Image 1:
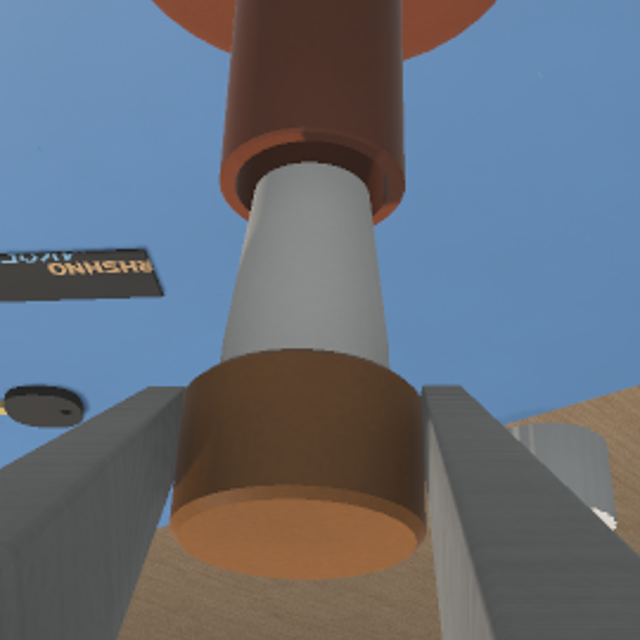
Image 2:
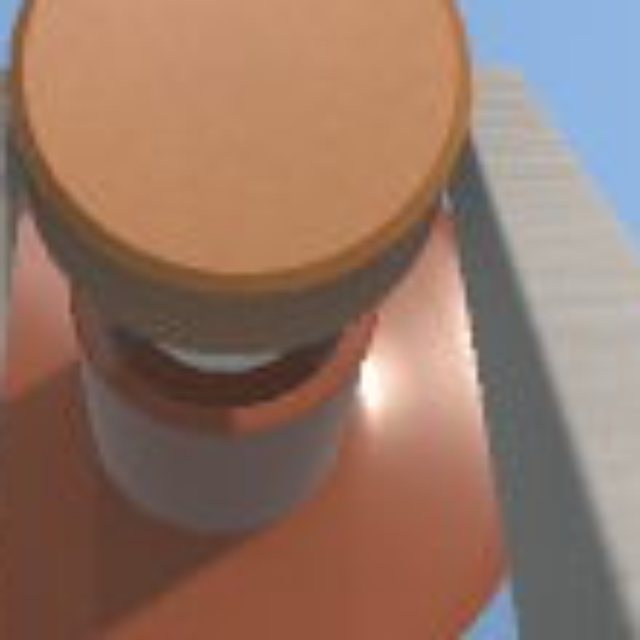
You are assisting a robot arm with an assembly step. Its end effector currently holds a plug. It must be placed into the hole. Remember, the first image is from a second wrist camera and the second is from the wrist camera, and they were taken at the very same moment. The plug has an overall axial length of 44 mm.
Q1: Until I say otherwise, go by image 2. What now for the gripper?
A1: It's lined up and straight, so slide it straight in.
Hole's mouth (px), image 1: [312, 189]
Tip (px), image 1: [312, 197]
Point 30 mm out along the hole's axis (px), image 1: [304, 406]
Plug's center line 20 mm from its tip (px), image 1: [306, 337]
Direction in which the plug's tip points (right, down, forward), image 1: [0.01, -0.83, 0.56]
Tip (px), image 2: [225, 278]
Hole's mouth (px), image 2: [225, 284]
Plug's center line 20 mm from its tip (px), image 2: [231, 197]
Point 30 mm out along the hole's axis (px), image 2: [231, 156]
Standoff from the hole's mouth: 0.001 m
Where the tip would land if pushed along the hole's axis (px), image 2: [225, 283]
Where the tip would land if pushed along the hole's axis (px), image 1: [312, 189]
